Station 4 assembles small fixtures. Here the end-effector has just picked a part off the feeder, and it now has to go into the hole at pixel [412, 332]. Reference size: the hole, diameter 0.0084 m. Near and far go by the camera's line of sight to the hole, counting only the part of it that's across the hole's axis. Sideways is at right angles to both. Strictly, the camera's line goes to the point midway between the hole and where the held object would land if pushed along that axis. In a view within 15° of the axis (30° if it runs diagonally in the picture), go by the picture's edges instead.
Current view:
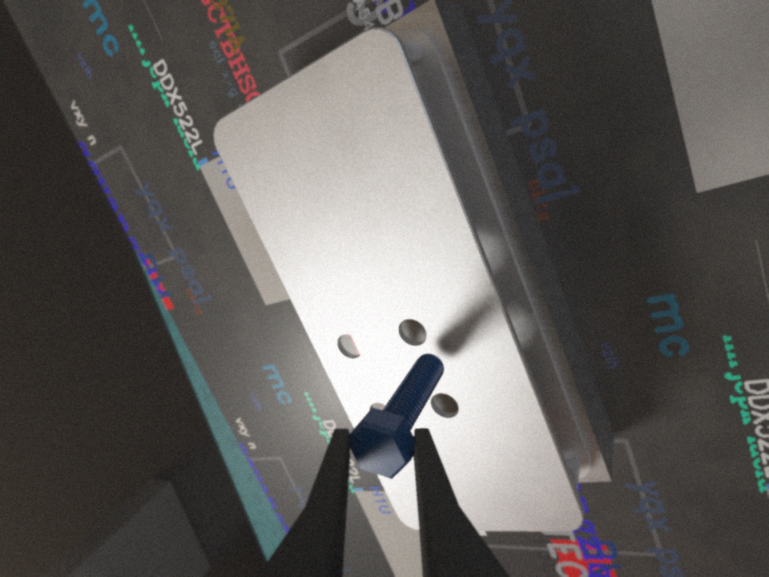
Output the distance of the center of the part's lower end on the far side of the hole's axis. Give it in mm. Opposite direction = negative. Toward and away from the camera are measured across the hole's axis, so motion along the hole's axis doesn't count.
1.8

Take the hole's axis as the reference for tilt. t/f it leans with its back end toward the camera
true

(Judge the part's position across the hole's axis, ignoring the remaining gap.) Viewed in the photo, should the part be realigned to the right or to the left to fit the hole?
Left
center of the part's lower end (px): (430, 365)
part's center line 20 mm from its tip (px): (403, 408)
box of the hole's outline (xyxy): [397, 318, 427, 346]
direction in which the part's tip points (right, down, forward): [0.38, -0.36, 0.85]
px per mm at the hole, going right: 3.8
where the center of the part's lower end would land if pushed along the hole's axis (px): (436, 356)
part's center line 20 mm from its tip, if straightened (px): (401, 411)
